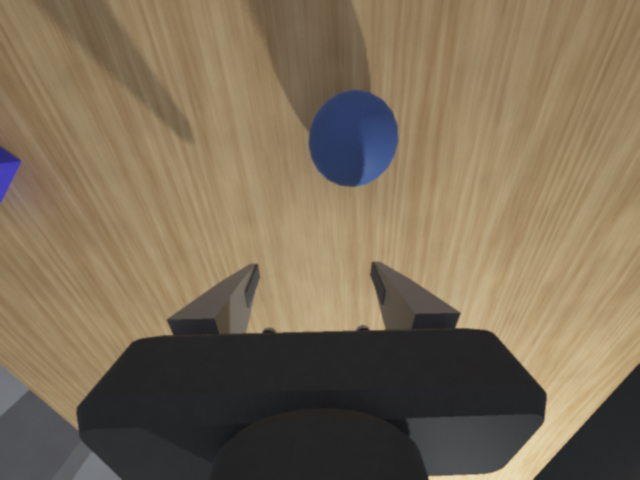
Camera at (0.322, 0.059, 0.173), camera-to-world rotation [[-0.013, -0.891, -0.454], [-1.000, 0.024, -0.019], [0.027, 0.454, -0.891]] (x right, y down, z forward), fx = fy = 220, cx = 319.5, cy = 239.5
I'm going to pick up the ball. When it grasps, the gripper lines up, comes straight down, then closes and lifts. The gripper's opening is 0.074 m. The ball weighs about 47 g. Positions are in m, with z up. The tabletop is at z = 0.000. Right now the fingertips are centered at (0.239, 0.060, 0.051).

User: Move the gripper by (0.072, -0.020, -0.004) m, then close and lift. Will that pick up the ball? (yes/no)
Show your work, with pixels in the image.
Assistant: Open fingertips: (280, 152) and (418, 151)
Their height above the table: 0.047 m
Way in: clear.
The fingers overlap it by 0.006 m from their tips.
They meet a corner or a slope.
That's too steep for friction to hold.
Answer: no
